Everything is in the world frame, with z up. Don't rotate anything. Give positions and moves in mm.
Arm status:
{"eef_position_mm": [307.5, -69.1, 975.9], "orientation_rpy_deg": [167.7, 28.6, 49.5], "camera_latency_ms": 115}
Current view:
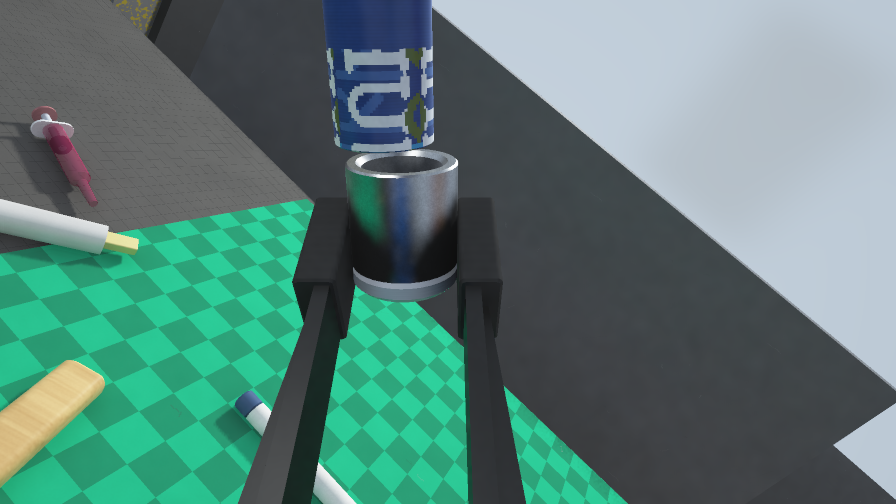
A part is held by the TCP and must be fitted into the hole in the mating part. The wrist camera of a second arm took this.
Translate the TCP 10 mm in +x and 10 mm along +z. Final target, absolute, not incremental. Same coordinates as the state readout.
[317.5, -69.1, 985.9]
